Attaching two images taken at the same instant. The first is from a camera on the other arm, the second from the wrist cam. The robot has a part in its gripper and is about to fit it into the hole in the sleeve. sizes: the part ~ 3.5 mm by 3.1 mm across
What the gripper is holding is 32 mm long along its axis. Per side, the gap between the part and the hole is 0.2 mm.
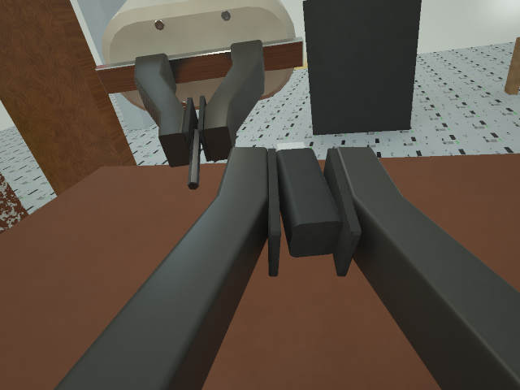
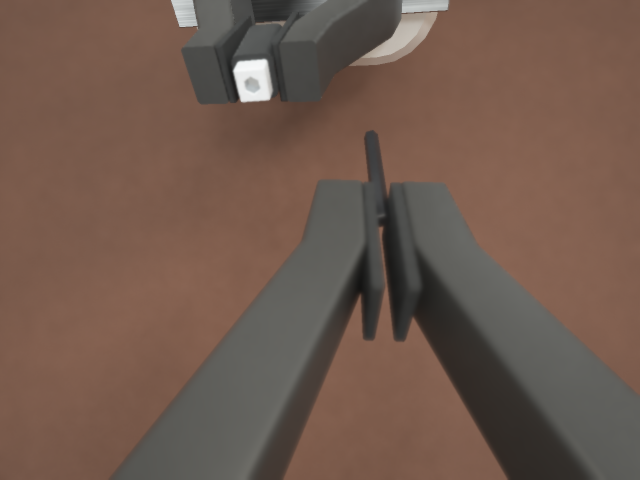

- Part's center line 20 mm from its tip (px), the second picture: [377, 184]
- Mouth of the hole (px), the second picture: [252, 86]

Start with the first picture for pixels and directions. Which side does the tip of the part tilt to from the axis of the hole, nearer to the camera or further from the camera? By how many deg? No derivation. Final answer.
1° nearer
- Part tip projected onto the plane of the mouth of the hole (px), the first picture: [192, 196]

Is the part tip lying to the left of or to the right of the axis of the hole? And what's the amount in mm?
29 mm left

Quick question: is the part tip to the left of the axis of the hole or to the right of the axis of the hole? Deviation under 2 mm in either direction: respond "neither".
Left
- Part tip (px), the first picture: [193, 186]

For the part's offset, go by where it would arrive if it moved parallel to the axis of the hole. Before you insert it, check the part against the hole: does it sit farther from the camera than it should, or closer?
Farther

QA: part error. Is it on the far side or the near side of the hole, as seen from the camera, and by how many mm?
Far side, 12 mm
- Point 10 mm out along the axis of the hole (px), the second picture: [244, 104]
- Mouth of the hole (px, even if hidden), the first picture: [289, 154]

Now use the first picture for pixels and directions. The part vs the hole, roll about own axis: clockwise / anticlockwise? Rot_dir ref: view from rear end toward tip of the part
Clockwise
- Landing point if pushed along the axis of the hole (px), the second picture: [369, 127]
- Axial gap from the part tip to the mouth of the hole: 4 mm
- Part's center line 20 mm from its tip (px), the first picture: [195, 149]
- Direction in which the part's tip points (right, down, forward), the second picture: [0.03, -0.72, 0.70]
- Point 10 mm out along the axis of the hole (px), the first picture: [283, 134]

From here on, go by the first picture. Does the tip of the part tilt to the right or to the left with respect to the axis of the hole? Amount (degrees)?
0°
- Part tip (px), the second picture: [370, 135]
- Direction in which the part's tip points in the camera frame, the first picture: [0.12, 0.67, -0.73]
